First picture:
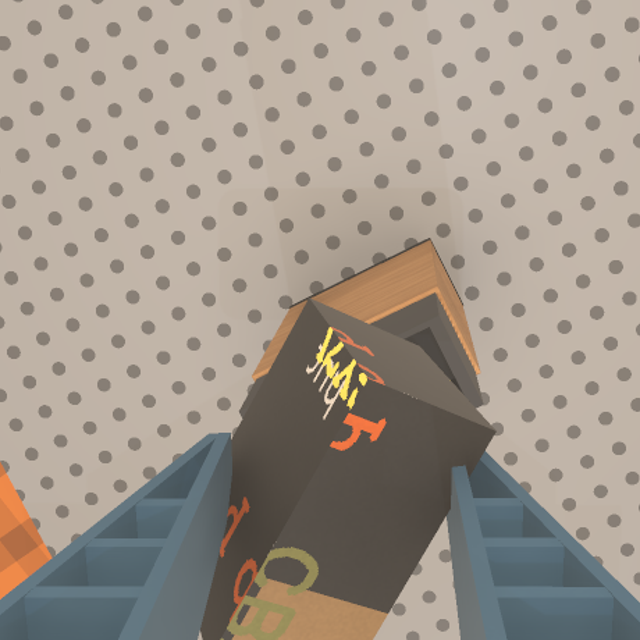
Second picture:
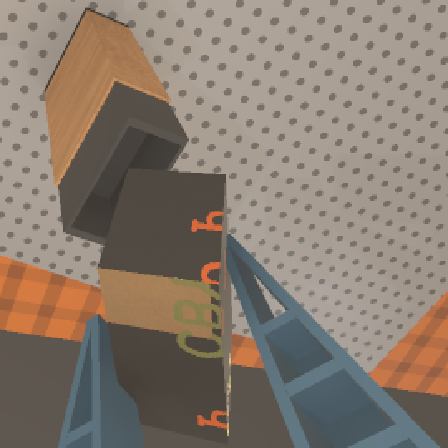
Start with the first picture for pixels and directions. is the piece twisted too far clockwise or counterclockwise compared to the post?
counterclockwise
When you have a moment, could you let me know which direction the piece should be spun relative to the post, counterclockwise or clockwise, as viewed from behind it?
Clockwise
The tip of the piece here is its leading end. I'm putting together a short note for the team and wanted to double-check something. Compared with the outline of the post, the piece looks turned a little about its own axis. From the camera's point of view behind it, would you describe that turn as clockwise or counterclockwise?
Counterclockwise
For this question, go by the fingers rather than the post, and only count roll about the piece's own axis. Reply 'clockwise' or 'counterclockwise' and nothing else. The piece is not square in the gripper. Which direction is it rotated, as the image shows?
clockwise
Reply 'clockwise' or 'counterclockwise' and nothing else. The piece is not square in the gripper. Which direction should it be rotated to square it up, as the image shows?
counterclockwise
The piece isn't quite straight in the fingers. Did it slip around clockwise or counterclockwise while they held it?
It slipped around clockwise, 30.9 degrees.
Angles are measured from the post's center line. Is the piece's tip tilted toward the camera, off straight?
Yes.
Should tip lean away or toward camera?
away
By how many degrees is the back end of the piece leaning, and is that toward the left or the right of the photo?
22.1°, toward the right.
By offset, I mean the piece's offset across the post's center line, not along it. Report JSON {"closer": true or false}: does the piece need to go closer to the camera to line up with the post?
{"closer": false}
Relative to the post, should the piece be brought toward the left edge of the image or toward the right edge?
It should be brought toward the right edge.
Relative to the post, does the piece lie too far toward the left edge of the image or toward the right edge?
It lies too far toward the left edge.
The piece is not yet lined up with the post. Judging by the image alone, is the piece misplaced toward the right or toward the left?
Toward the left
